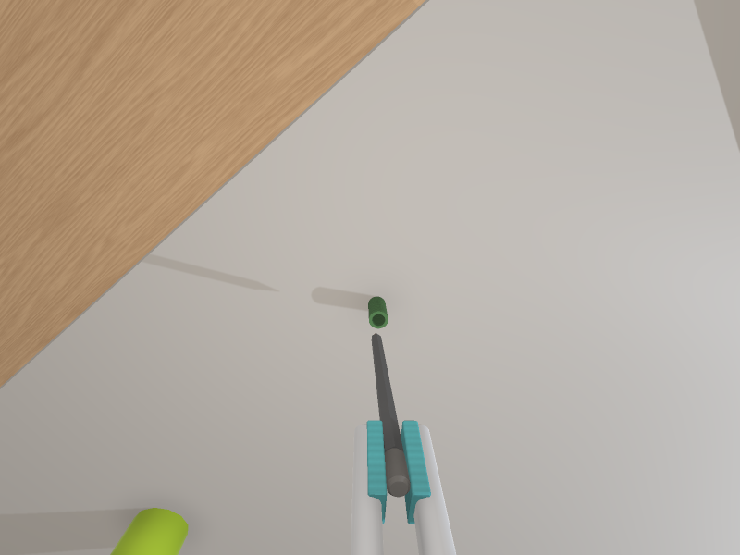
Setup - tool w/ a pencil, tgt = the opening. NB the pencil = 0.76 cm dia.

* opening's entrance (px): (378, 320)
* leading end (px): (375, 333)
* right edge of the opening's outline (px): (385, 319)
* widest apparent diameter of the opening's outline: 13 px
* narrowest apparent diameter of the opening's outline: 12 px
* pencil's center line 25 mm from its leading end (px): (377, 346)
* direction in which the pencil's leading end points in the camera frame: [-0.01, -0.16, 0.99]
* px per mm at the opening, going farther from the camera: 1.1
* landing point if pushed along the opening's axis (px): (374, 321)
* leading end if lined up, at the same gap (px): (379, 331)

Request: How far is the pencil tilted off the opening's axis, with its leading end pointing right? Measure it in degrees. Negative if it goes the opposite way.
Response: -1

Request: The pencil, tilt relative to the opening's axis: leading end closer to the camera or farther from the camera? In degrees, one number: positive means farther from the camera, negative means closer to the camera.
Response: 10

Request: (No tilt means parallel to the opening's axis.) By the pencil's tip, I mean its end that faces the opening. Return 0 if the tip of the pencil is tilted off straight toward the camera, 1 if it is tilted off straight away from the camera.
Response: 1

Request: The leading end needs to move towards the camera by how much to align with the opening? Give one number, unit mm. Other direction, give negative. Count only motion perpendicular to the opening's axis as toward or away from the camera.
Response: 1.3

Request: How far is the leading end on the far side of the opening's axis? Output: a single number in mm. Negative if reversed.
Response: 1.3
